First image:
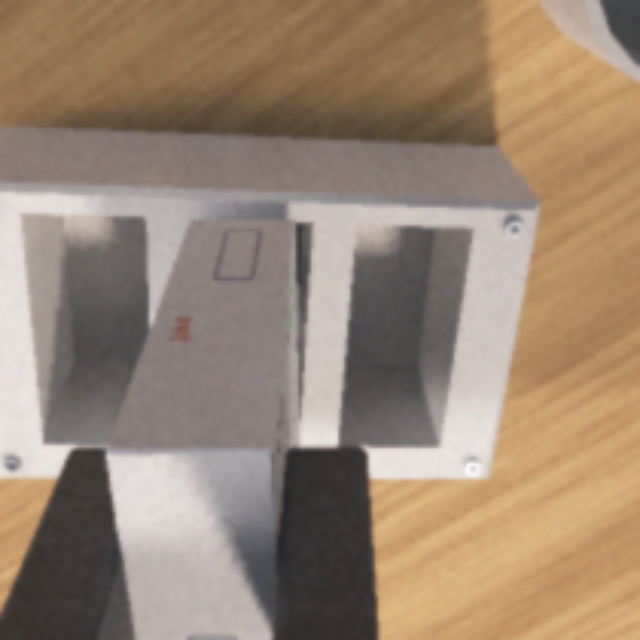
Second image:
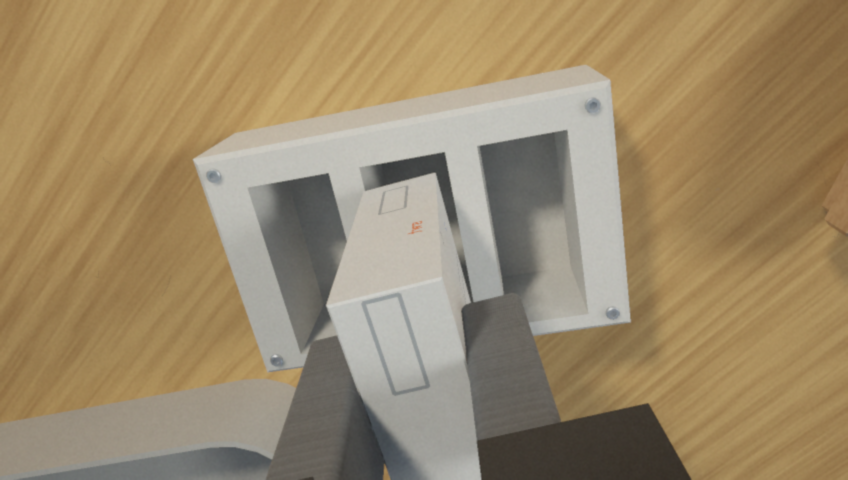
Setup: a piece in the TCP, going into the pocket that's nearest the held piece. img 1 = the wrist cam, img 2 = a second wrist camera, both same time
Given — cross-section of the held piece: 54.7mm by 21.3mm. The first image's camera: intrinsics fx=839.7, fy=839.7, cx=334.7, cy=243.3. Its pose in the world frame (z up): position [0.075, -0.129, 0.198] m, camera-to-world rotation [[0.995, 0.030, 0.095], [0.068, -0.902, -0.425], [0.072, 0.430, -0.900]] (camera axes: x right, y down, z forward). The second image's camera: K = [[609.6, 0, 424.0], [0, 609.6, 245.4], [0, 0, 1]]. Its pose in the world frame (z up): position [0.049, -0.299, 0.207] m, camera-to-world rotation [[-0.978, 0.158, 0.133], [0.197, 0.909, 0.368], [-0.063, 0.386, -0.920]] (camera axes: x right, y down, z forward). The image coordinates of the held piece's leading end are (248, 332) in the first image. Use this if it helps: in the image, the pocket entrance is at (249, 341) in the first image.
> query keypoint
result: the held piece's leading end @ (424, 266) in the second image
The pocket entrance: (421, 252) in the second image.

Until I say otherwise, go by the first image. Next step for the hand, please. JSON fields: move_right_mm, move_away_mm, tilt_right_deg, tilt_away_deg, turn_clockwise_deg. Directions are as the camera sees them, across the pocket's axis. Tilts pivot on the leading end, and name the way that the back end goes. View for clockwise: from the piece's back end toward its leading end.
{"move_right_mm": 0.2, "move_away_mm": 3.7, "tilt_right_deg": 4, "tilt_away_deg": -1, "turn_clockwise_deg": 4}
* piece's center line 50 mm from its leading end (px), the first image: (222, 493)
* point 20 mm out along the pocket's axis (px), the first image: (247, 394)
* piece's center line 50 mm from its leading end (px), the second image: (424, 354)
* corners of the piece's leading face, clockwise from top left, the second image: (365, 192), (434, 174), (477, 334), (415, 349)
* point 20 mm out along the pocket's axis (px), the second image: (417, 281)
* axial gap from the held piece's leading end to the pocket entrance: 2 mm
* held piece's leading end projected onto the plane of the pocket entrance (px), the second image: (424, 263)
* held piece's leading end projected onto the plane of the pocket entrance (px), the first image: (248, 326)
